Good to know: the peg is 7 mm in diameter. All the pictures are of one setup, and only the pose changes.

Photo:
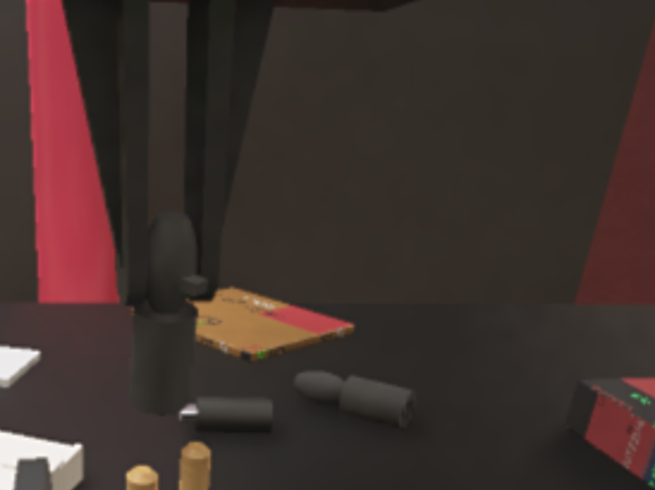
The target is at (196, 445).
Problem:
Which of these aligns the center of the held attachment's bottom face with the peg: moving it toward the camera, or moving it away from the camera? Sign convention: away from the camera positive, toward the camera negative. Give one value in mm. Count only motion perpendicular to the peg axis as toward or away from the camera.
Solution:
-2.0
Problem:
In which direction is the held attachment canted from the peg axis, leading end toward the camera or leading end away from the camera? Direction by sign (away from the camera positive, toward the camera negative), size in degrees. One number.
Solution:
7.1
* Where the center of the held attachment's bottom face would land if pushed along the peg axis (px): (157, 440)
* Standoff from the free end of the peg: 10.5 mm

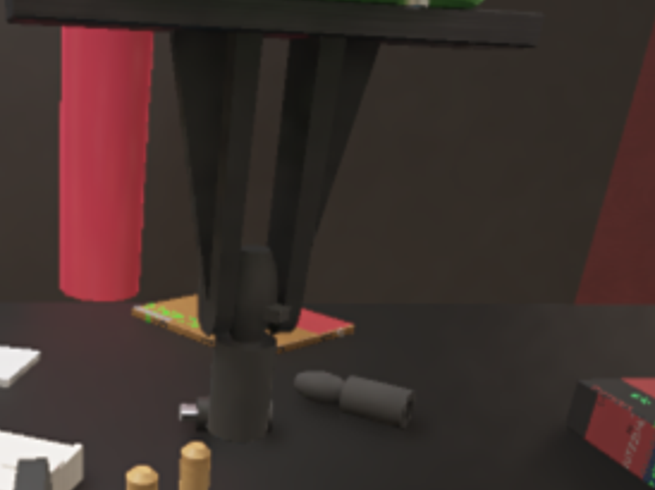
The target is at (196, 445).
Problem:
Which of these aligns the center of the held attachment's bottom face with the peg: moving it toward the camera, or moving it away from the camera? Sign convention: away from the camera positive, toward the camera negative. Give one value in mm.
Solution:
-4.4
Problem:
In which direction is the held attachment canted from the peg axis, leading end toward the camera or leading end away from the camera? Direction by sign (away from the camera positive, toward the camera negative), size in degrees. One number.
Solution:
2.1
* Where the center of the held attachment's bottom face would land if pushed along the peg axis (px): (235, 440)
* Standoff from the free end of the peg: 3.0 mm

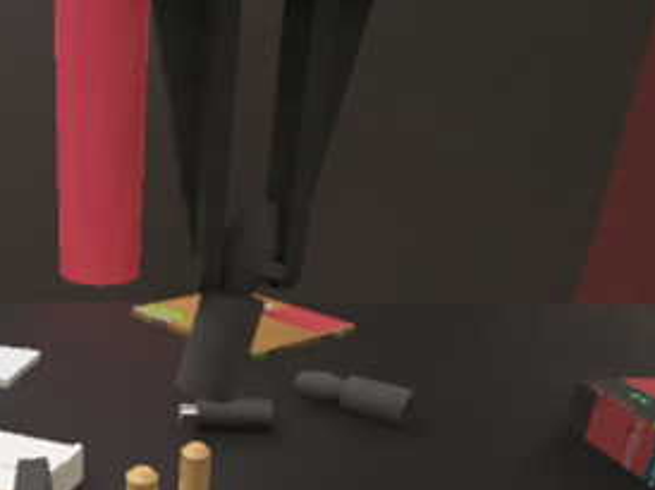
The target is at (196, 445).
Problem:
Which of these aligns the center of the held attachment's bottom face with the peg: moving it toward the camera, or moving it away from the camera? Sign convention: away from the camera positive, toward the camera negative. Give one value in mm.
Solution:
-0.9
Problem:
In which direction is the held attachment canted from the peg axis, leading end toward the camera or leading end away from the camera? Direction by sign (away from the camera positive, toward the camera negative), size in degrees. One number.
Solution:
-4.9
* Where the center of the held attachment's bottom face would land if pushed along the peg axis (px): (201, 444)
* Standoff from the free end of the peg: 13.6 mm
